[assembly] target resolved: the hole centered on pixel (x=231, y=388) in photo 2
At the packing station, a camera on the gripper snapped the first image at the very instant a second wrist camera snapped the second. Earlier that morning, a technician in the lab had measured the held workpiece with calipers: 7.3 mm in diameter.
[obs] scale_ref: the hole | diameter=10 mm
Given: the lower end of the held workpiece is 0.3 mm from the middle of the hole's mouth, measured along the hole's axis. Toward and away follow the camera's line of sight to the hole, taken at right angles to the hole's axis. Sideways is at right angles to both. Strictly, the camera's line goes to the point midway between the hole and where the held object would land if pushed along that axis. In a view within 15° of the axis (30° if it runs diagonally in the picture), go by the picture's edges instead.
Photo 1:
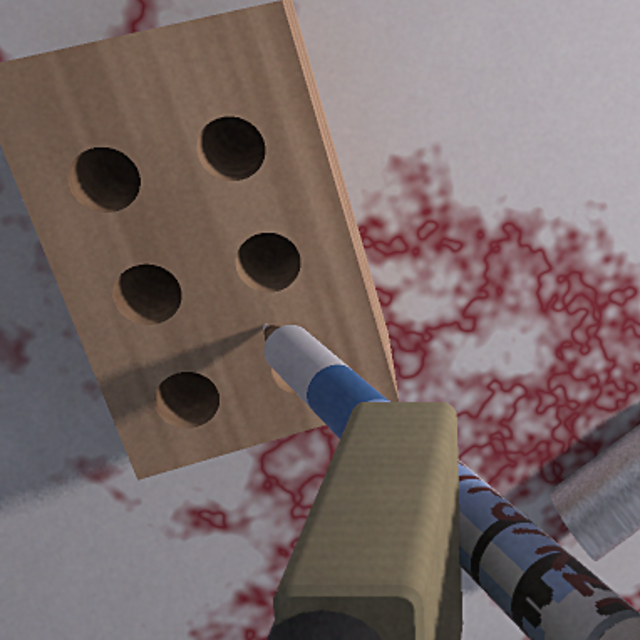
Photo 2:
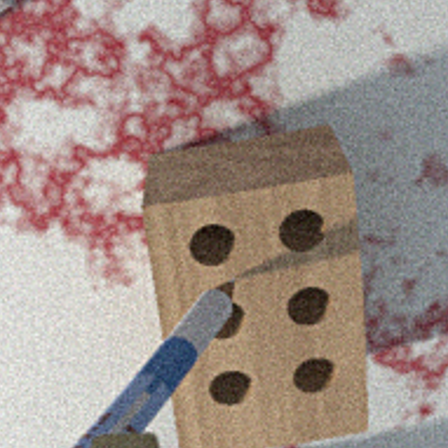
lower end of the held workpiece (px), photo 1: x=265, y=326
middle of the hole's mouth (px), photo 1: x=231, y=149
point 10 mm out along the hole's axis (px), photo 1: x=223, y=160
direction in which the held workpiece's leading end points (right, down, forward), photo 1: [-0.54, -0.19, 0.82]
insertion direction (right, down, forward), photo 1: [-0.22, -0.26, 0.94]
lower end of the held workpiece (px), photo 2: x=234, y=279
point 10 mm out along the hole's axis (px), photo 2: x=231, y=413
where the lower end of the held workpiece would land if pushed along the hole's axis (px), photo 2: x=234, y=278
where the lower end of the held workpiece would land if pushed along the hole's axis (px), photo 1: x=265, y=326

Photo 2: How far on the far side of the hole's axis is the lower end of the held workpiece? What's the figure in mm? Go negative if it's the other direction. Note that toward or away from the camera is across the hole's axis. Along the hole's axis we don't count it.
-29.1

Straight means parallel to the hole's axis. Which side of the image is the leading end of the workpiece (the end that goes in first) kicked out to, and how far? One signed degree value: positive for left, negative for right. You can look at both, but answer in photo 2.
-20°

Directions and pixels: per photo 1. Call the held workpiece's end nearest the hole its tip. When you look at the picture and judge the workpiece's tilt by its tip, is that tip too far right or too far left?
The tip is too far left.
